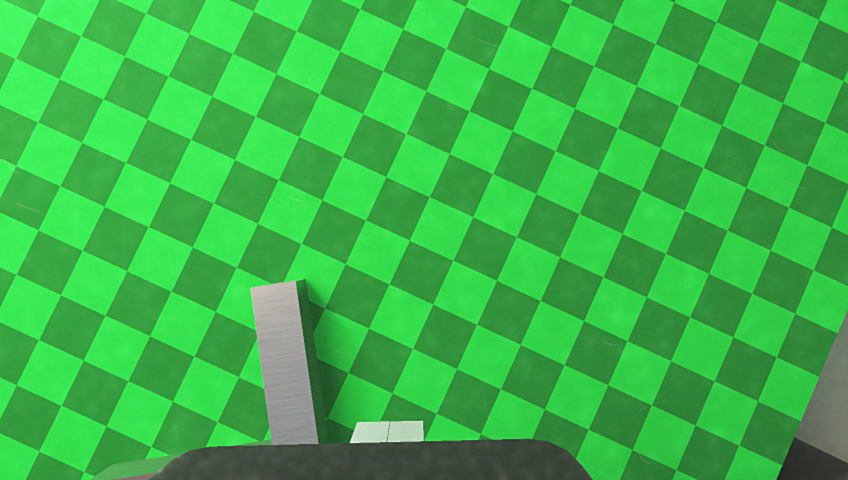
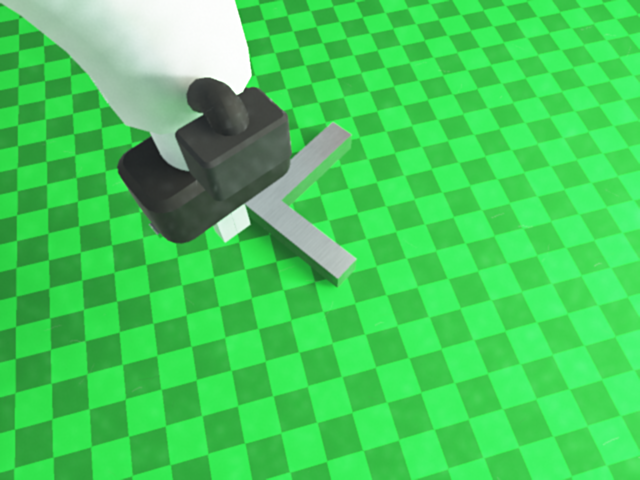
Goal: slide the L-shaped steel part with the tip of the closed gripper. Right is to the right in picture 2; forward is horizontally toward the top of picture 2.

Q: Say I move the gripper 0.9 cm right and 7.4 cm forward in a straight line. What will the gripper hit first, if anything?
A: Nothing
